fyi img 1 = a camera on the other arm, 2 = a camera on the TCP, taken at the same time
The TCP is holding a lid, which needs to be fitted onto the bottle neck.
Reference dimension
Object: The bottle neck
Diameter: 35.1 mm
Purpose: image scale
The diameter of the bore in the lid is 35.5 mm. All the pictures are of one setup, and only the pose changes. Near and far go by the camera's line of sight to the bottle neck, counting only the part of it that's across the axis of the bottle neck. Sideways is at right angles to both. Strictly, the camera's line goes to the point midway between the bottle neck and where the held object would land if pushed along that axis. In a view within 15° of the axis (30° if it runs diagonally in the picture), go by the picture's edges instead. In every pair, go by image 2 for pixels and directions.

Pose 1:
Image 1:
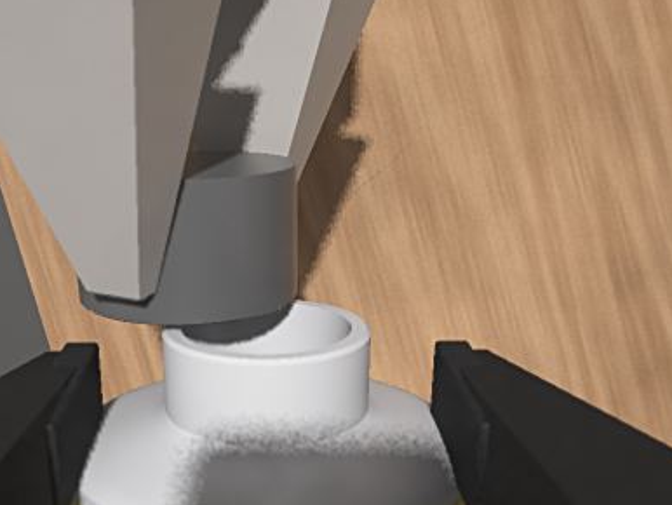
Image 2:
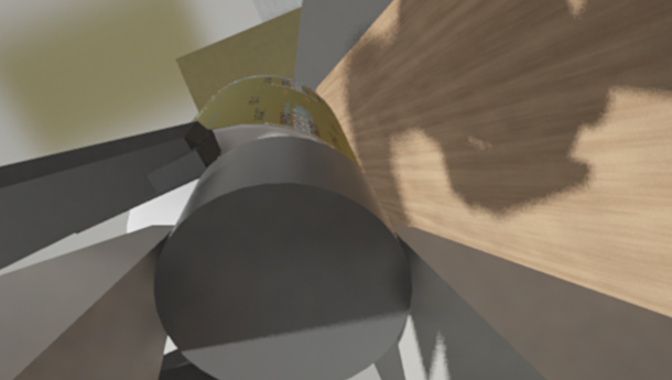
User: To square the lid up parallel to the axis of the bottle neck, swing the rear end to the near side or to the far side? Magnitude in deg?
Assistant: 0 degrees

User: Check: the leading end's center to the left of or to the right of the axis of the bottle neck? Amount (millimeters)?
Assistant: 6.0 mm right

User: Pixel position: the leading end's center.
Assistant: [283, 230]

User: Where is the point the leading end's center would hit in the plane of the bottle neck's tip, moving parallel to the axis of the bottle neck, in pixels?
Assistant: [283, 227]

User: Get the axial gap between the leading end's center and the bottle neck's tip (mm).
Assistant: 1.6

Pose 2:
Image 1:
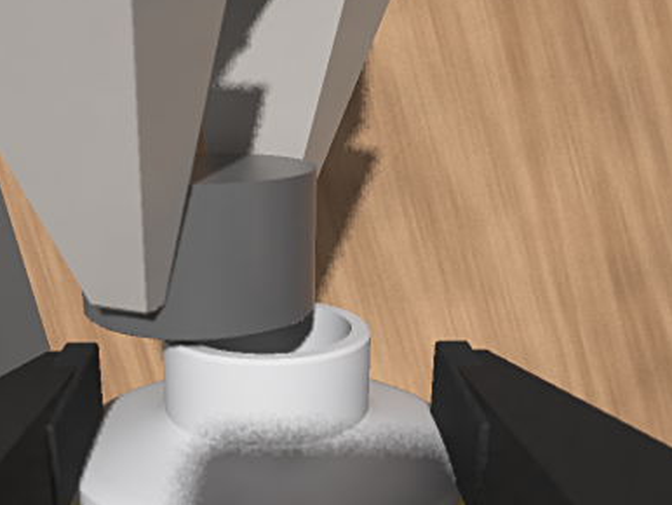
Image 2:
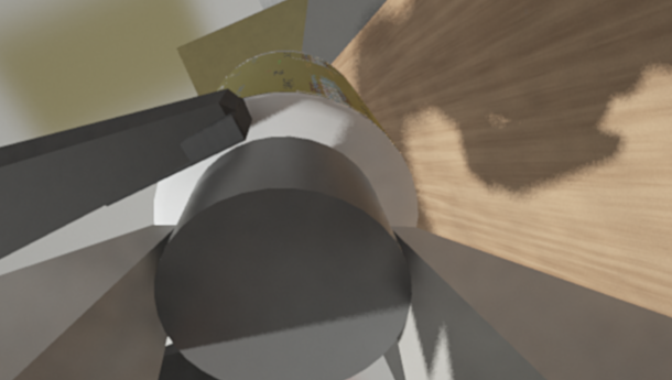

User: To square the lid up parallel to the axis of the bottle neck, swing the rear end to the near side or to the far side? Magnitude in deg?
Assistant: 0 degrees

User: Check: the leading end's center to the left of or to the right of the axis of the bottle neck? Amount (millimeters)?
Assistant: 0.6 mm left

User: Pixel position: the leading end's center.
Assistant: [283, 230]

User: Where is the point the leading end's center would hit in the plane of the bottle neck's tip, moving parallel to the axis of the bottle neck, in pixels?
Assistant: [283, 224]

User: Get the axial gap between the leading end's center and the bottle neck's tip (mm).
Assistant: 2.3

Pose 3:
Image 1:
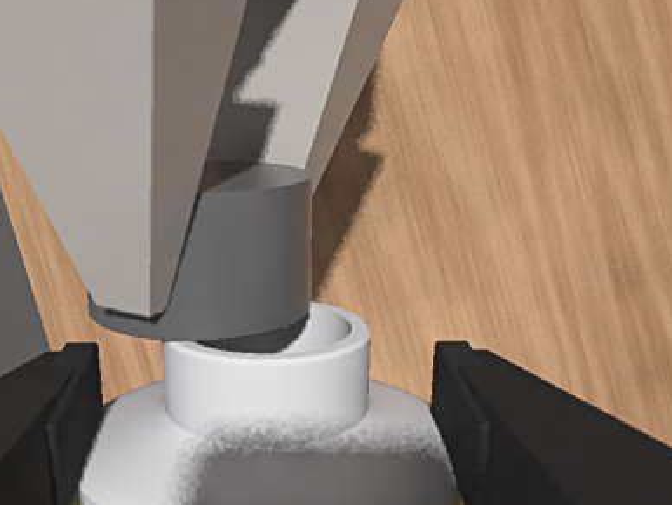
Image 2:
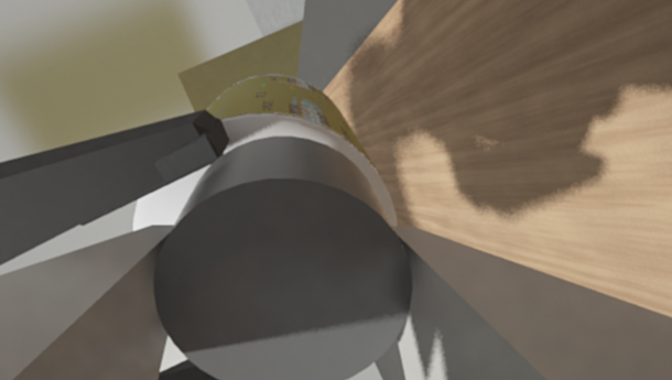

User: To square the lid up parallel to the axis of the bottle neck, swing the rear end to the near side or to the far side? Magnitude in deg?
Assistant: 0 degrees

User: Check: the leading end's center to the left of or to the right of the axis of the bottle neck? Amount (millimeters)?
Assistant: 3.8 mm right

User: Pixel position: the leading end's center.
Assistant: [283, 231]

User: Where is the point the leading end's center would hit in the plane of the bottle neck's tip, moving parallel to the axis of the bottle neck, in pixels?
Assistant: [283, 230]

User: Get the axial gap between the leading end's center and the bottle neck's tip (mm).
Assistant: 0.1

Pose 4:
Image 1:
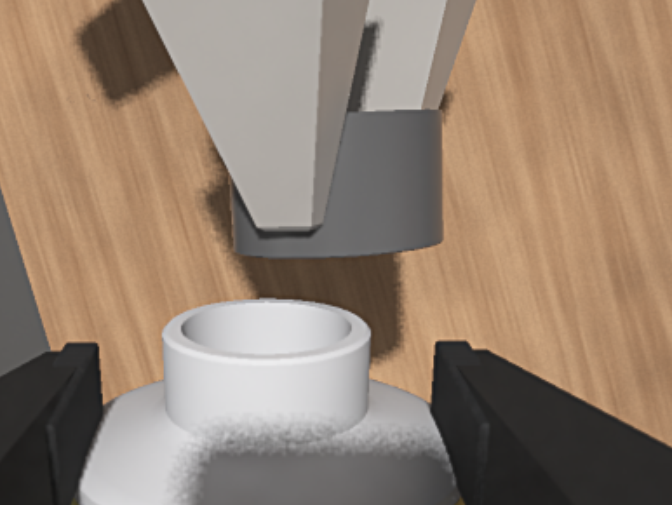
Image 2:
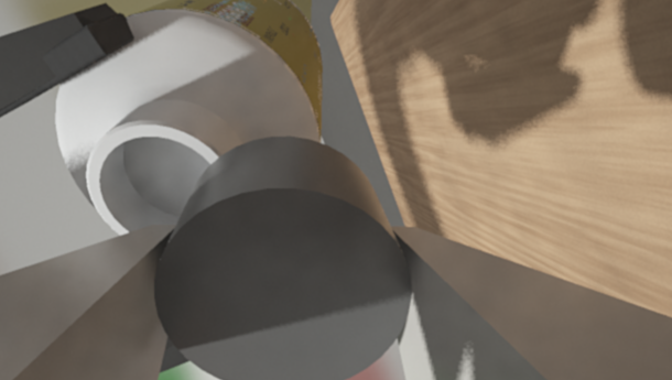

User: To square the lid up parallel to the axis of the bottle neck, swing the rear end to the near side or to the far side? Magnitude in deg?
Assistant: 7 degrees to the far side

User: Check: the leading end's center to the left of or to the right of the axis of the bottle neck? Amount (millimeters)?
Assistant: 26.3 mm right

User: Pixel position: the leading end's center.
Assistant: [283, 230]

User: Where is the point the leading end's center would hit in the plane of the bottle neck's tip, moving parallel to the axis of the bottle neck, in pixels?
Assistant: [286, 208]

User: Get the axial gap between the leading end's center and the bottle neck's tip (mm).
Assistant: 8.5

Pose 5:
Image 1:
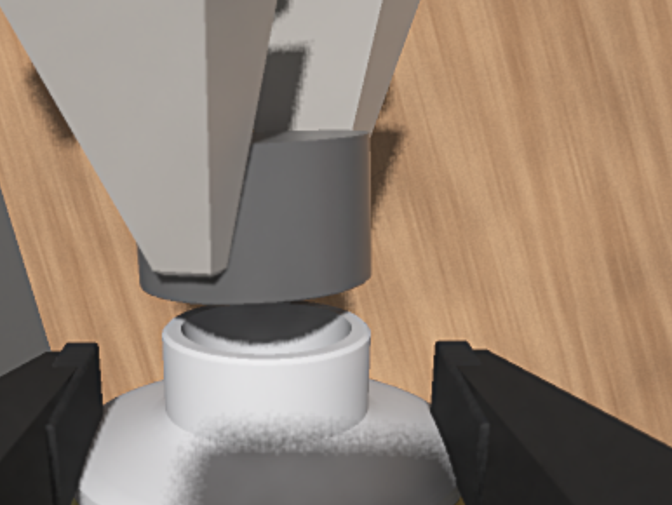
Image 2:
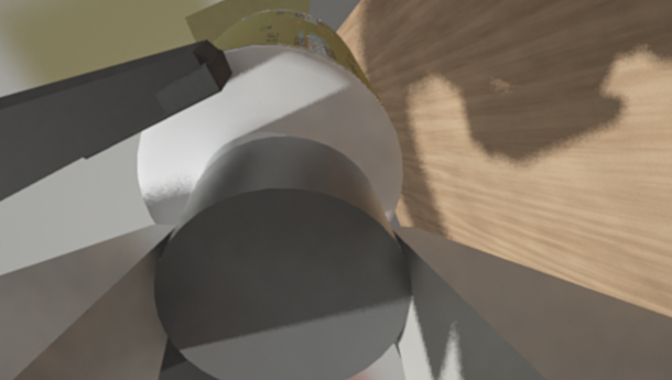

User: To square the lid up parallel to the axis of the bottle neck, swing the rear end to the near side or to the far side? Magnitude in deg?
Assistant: 3 degrees to the far side

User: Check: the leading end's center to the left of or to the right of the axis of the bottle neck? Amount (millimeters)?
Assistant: 4.1 mm right

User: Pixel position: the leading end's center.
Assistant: [283, 230]

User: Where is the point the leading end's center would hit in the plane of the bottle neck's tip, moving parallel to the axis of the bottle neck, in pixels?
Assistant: [284, 213]

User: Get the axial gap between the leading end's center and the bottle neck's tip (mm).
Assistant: 6.8

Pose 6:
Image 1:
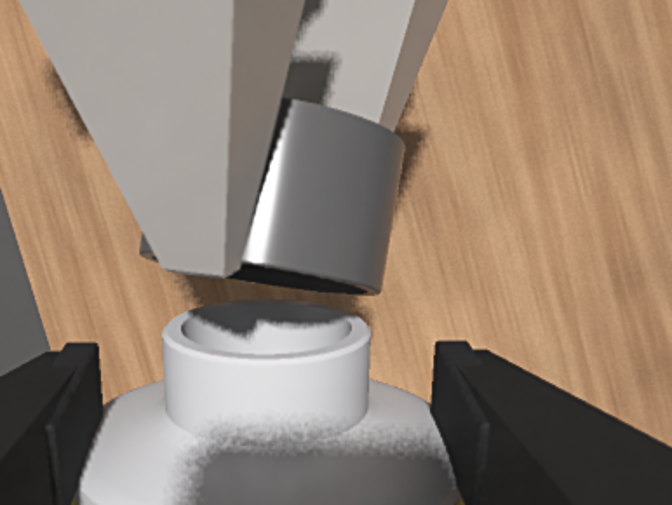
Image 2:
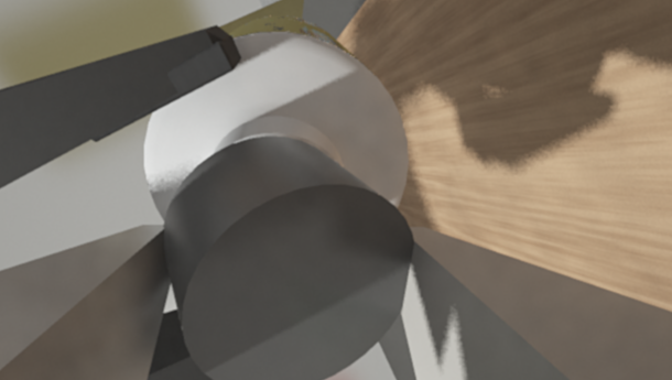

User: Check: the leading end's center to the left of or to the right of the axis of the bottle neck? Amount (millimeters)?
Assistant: 2.2 mm left

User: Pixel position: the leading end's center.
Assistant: [262, 230]

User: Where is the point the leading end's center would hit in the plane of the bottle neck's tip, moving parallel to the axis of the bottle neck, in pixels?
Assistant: [264, 210]

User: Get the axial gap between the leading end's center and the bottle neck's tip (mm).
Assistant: 9.2
